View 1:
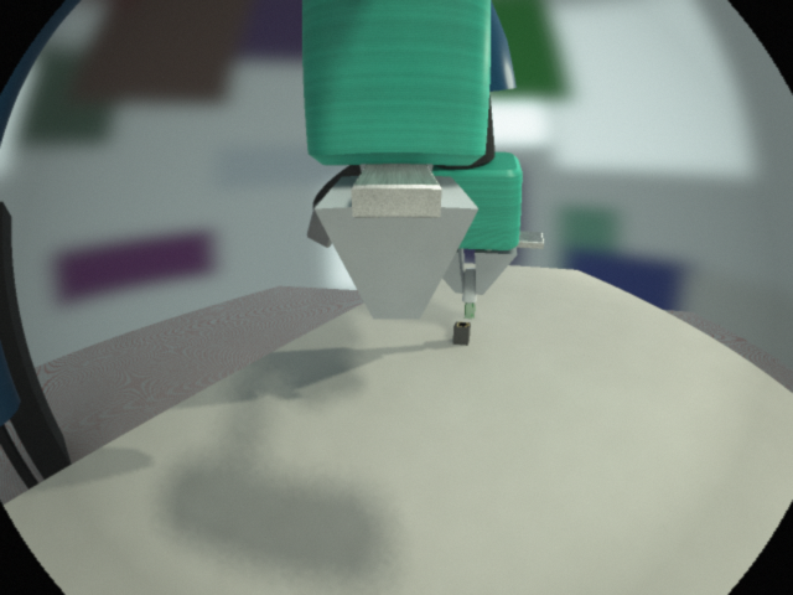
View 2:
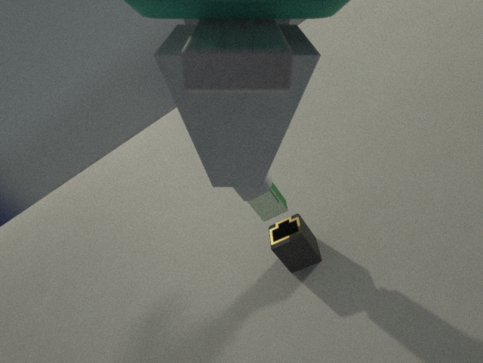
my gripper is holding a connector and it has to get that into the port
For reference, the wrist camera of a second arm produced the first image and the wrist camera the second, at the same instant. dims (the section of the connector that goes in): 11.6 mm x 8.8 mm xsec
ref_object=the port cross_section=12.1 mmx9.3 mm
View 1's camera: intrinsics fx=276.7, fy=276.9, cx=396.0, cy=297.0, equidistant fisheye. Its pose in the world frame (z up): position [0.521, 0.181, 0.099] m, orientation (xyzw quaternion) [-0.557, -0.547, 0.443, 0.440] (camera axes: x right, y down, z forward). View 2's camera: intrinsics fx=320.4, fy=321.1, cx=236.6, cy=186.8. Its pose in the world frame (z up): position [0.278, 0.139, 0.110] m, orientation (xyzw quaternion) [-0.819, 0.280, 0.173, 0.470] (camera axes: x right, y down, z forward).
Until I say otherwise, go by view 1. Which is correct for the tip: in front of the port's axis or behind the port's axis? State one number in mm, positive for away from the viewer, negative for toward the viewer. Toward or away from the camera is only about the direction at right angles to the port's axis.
-0.5

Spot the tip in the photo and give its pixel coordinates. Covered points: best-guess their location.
(468, 317)

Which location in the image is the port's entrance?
(462, 324)

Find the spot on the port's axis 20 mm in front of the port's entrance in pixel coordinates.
(463, 303)

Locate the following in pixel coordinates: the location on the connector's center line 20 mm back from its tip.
(469, 295)

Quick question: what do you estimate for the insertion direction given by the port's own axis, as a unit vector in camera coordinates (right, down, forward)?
[0.01, 0.98, 0.22]

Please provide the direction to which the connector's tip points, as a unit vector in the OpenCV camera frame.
[0.01, 0.98, 0.22]

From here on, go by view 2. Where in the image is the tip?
(275, 211)

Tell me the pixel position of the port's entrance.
(284, 230)

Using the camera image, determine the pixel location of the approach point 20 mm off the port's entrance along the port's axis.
(261, 200)

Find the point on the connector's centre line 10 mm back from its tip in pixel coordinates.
(263, 196)

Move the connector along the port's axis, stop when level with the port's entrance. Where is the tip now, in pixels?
(283, 222)

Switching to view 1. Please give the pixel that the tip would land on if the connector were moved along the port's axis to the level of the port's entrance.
(467, 324)
